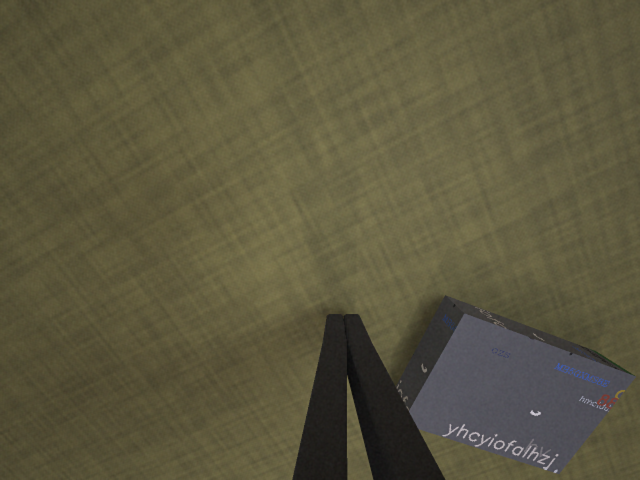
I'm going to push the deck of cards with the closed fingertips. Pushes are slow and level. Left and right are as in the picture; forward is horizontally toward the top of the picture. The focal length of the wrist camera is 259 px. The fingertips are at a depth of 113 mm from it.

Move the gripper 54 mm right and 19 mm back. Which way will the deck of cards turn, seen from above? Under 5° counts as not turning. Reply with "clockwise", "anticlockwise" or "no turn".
no turn
